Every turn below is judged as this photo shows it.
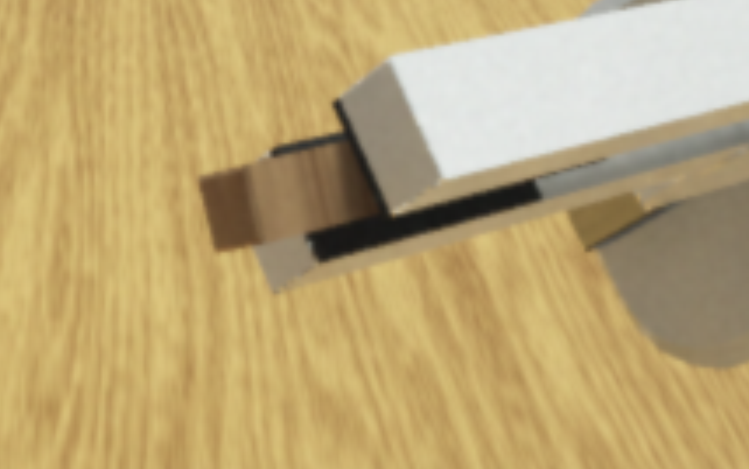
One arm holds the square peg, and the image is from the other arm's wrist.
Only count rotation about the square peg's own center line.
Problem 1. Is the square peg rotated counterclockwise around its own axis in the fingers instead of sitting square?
no
